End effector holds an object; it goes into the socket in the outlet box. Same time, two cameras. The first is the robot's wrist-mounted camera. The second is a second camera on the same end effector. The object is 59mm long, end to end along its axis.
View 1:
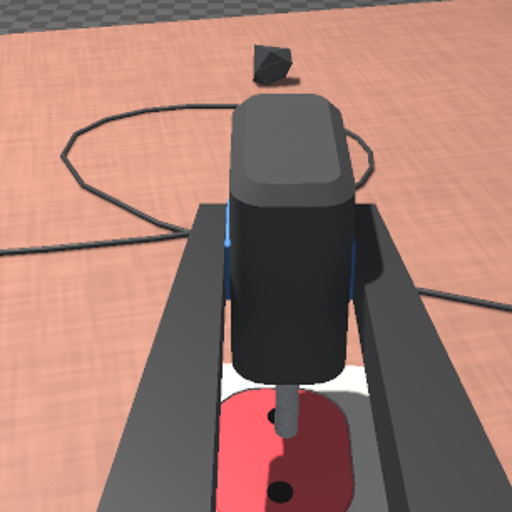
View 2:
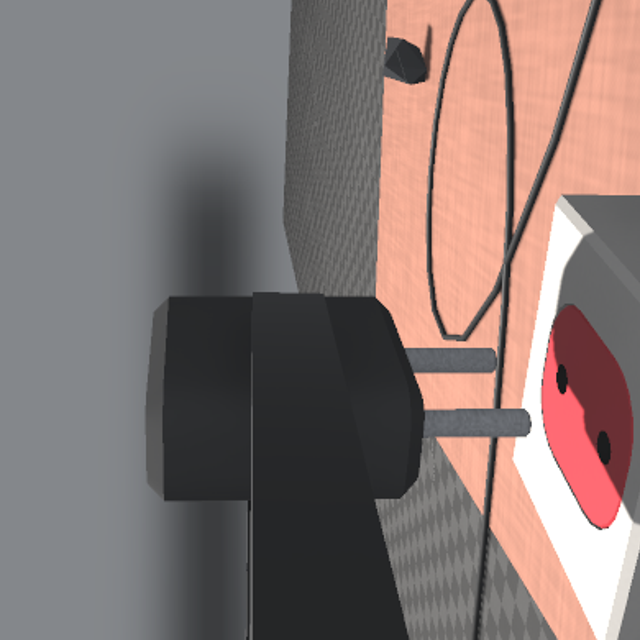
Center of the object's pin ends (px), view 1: (284, 394)
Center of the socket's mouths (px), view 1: (279, 452)
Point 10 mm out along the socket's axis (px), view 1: (280, 414)
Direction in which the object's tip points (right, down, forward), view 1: [0.00, 0.90, 0.44]
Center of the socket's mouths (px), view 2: (581, 411)
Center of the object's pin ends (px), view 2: (510, 389)
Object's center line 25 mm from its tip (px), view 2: (358, 390)
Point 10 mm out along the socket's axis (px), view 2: (520, 412)
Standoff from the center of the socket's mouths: 10.2 mm
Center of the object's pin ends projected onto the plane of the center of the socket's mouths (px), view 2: (571, 389)
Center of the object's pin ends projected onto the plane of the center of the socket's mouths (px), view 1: (283, 432)

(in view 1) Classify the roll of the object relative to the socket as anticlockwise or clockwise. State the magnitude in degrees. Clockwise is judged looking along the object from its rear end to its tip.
1 degree anticlockwise

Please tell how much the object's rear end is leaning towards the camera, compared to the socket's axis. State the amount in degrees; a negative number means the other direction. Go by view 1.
0

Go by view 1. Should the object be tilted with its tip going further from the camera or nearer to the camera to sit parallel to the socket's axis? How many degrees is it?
0 degrees

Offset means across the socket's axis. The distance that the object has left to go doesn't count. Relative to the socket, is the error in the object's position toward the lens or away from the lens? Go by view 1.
Away from the lens

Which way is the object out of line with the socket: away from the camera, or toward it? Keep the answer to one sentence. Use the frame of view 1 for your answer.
It is out of line away from the camera.

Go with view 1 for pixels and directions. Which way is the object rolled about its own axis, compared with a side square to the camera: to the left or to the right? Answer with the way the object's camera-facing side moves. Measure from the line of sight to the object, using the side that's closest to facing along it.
Right
